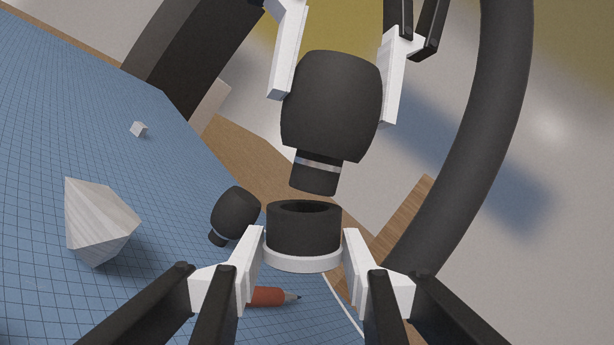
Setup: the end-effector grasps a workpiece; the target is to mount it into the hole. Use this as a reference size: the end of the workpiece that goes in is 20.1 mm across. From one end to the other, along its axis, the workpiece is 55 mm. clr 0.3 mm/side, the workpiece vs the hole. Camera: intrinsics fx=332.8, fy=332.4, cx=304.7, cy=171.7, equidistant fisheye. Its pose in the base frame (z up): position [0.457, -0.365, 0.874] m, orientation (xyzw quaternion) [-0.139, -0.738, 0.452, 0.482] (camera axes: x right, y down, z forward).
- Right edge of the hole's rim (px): (328, 207)

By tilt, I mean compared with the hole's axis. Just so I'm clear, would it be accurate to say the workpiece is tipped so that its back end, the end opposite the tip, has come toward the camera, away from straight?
No

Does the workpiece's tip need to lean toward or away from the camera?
It needs to lean away from the camera.

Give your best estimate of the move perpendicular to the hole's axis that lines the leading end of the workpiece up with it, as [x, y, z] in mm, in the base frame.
[-0.8, -3.2, -1.5]
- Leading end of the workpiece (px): (311, 190)
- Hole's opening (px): (304, 206)

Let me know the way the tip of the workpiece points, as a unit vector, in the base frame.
[-0.16, 0.35, -0.92]
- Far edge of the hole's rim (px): (304, 202)
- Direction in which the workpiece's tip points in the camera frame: [-0.24, 0.97, 0.07]

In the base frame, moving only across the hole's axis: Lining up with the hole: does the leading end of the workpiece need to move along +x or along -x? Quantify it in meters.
0.001 m -x
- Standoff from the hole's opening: 0.008 m

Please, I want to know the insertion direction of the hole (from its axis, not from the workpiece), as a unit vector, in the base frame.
[-0.30, 0.46, -0.83]
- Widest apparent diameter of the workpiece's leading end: 45 px
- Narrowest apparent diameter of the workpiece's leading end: 6 px

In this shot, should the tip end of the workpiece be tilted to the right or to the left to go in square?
It should be tilted to the right.

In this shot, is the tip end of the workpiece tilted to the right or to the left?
It's tilted to the left.
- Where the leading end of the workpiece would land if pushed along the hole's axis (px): (310, 208)

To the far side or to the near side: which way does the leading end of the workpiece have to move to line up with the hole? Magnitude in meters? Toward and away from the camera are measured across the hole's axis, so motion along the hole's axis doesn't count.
0.003 m to the far side

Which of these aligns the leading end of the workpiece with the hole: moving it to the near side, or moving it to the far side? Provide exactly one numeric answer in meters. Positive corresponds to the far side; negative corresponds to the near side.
0.003
